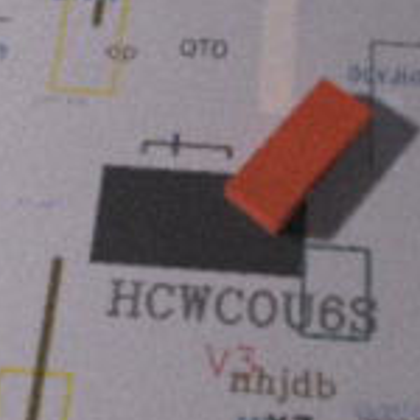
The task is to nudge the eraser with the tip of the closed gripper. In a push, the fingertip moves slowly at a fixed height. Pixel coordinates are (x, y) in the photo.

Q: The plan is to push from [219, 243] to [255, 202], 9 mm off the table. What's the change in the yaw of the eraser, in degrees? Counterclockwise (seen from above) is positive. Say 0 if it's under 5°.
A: 0
